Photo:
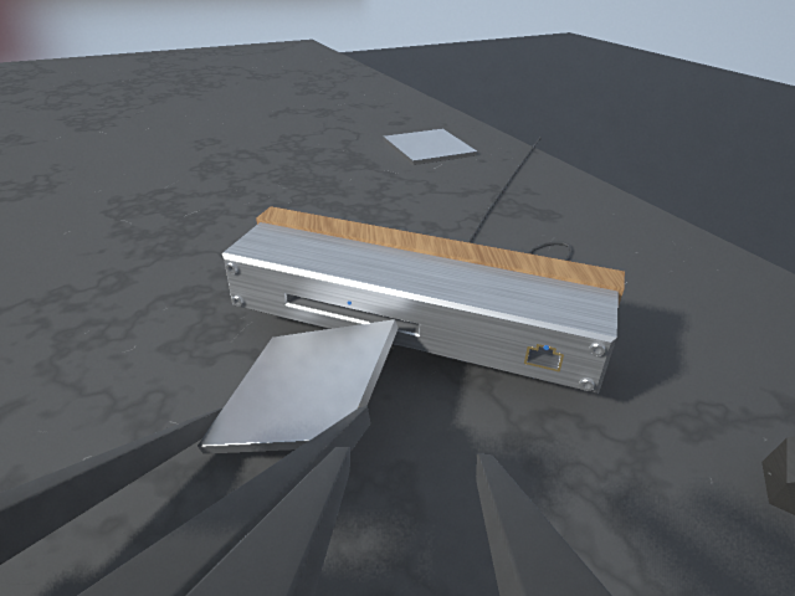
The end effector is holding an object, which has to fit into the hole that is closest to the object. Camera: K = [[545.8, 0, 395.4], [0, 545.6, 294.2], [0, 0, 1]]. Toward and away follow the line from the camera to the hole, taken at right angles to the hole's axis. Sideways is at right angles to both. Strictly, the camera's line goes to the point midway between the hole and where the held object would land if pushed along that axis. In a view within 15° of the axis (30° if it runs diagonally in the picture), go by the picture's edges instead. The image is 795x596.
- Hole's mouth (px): (350, 314)
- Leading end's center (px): (332, 332)
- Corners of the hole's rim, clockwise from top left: (285, 294), (418, 325), (418, 335), (286, 304)
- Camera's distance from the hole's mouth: 24.0 cm
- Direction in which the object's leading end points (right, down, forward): [0.25, -0.55, 0.80]
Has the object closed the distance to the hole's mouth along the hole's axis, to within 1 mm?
No
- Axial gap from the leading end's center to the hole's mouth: 6.6 mm
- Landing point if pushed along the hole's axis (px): (338, 323)
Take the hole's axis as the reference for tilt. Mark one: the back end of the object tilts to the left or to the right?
right
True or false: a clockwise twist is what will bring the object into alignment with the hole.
True
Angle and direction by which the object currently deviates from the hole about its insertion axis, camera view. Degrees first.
21° counterclockwise
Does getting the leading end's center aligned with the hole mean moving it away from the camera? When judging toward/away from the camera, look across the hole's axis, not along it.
No
